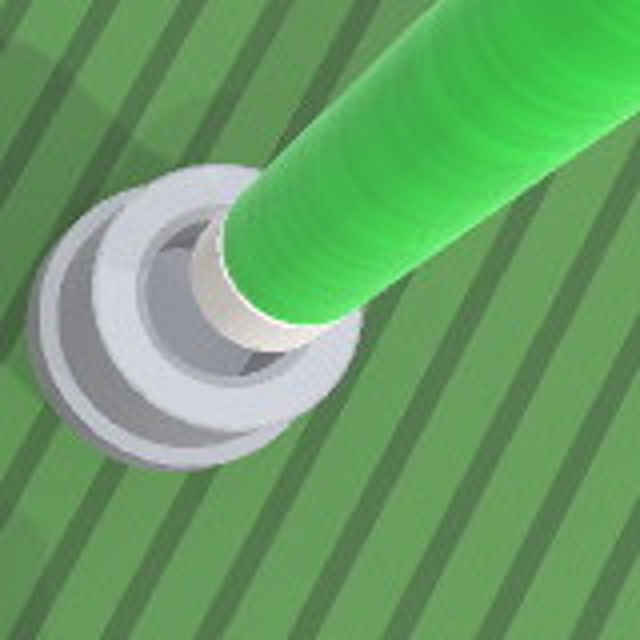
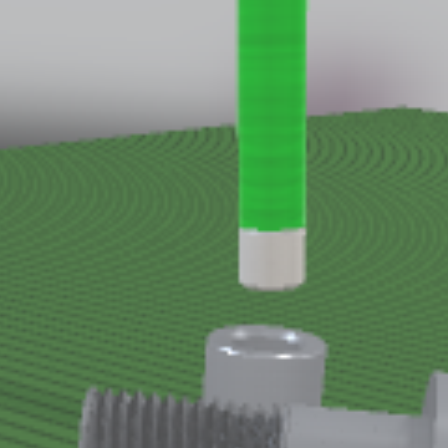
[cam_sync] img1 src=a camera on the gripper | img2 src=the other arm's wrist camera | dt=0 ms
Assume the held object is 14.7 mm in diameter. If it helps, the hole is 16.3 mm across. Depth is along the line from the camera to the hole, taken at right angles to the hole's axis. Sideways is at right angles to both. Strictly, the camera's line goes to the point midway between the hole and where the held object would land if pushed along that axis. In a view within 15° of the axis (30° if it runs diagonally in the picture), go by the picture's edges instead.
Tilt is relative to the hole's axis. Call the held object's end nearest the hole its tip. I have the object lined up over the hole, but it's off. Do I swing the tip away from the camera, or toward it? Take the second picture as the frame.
Away from the camera.

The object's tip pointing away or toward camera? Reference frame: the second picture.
toward

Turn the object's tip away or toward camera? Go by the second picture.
away

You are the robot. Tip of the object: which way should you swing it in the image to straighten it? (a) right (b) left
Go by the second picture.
b

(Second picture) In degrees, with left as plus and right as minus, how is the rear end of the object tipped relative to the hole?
+5°

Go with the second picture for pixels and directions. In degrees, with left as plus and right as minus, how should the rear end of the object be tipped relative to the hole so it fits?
-5°
